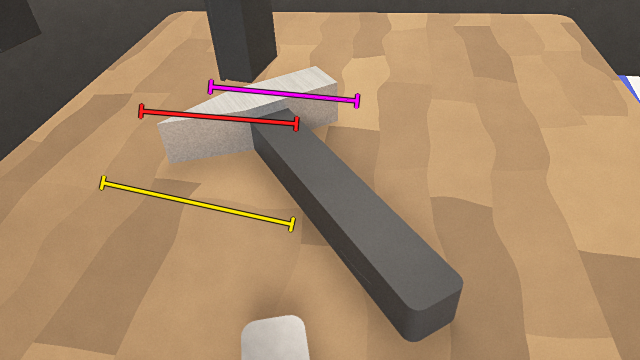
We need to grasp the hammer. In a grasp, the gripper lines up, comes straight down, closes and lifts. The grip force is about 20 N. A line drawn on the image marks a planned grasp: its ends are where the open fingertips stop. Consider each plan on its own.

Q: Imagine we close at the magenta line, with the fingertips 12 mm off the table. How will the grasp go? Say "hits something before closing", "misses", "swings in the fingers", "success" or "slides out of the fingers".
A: swings in the fingers

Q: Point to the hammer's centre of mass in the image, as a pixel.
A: [271, 118]

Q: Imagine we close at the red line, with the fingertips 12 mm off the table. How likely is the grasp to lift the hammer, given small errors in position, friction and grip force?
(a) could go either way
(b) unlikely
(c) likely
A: b
